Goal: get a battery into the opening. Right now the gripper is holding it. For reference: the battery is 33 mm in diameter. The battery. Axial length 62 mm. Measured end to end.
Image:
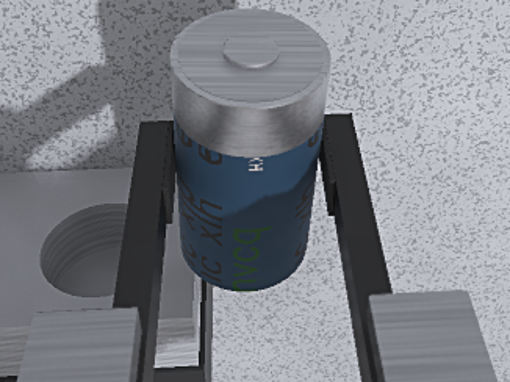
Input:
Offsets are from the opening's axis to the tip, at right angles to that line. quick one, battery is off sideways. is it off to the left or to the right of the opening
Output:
to the right
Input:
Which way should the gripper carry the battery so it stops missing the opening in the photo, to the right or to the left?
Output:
It should carry it to the left.
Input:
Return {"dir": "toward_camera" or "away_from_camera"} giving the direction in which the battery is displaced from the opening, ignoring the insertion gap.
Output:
{"dir": "toward_camera"}
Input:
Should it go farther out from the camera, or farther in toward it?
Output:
Farther out from the camera, 16 mm.
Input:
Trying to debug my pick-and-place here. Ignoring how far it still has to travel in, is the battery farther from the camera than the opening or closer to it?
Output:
Closer
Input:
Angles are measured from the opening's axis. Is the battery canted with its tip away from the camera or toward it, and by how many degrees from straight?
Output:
Tip away from the camera, 6°
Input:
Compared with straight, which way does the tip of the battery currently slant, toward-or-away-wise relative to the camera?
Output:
Away from the camera
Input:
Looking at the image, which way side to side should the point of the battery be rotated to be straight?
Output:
Right
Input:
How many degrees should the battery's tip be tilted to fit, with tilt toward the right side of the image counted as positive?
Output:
2°
